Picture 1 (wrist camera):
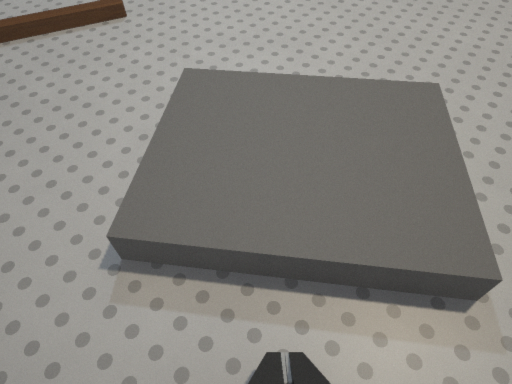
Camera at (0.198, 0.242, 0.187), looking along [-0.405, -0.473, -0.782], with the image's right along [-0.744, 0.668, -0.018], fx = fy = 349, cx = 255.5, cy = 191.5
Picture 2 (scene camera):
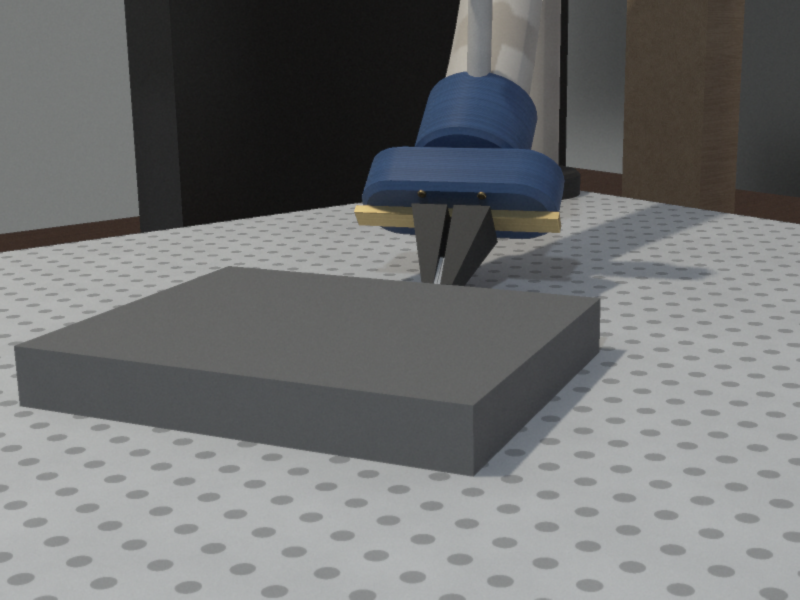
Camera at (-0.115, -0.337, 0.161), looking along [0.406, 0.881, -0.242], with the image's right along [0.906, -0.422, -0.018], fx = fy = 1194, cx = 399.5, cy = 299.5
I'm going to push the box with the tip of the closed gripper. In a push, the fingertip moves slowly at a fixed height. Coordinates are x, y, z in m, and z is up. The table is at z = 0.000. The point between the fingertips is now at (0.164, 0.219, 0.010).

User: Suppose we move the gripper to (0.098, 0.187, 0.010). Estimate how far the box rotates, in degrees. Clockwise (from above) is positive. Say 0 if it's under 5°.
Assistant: -8

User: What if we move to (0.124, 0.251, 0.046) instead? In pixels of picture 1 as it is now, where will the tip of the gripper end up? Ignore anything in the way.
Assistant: (418, 331)
